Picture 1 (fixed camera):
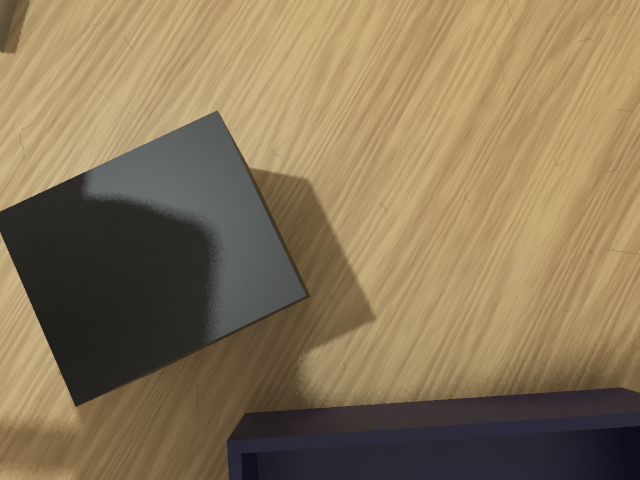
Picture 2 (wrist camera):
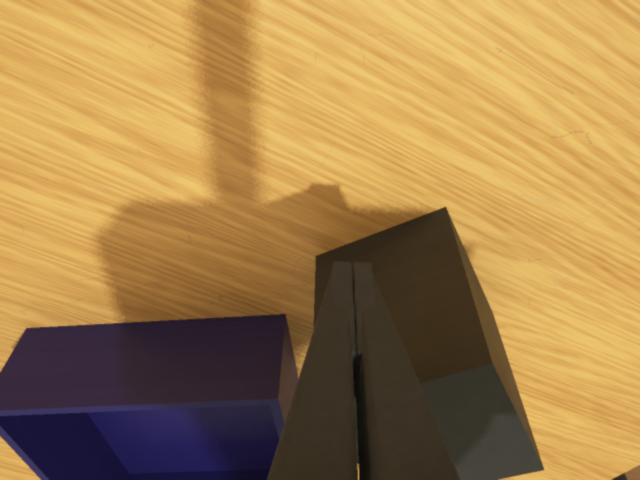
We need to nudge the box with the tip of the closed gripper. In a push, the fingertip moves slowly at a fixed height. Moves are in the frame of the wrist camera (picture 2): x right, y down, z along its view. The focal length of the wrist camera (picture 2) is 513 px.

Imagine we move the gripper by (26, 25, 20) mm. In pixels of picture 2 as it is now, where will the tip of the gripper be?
(429, 358)

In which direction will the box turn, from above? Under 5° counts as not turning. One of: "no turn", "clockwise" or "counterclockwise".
clockwise

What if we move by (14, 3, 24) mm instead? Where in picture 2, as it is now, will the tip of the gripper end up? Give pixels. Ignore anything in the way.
(389, 288)
